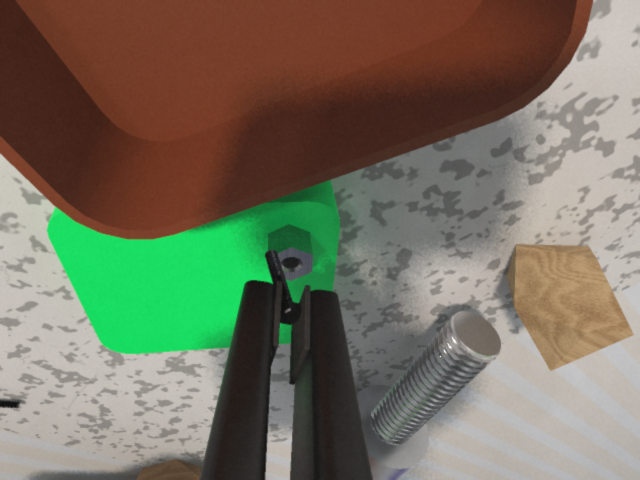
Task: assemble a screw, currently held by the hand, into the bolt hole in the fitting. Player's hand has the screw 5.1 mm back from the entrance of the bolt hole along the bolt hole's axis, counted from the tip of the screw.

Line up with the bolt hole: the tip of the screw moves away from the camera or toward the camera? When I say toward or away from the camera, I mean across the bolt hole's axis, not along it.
away
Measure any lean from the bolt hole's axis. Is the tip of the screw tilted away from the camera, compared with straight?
Yes
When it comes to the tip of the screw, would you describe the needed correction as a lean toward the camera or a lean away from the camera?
Toward
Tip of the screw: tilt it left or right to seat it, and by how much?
Right by 10°
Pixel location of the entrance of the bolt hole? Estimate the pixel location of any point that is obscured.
(291, 264)
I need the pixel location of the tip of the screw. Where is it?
(270, 253)
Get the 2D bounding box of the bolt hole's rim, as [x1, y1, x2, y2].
[282, 258, 299, 270]
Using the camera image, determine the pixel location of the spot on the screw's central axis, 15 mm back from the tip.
(285, 302)
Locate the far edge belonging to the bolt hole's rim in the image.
(291, 270)
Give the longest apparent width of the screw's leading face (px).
13 px
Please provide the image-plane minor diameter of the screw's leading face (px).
9 px
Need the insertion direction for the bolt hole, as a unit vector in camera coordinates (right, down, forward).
[-0.11, -0.70, 0.70]
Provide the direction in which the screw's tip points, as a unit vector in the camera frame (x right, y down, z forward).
[-0.27, -0.66, 0.70]
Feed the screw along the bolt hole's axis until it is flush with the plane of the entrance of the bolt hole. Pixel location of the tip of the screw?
(270, 238)
